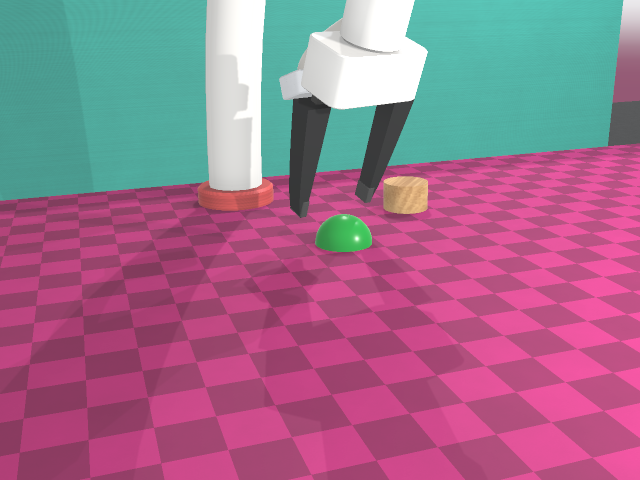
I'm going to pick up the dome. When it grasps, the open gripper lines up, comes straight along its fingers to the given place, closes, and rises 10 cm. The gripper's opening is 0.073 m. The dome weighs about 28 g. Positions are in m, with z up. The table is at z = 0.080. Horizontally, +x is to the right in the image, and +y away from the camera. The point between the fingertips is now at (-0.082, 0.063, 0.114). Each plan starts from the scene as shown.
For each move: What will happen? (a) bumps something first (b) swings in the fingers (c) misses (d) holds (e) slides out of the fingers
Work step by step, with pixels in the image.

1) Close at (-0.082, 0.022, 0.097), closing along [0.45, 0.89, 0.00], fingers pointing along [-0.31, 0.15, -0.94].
Open fingertips: (314, 245) and (348, 223)
Their height above the table: 0.017 m
Way in: a finger hits the dome at (354, 216).
Answer: a

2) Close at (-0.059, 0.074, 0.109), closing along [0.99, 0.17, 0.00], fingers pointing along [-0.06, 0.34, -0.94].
Open fingertips: (317, 209) and (388, 204)
Their height above the table: 0.029 m
Way in: clear.
Between the pads: nothing. They close 0.004 m to the side of it.
Answer: c
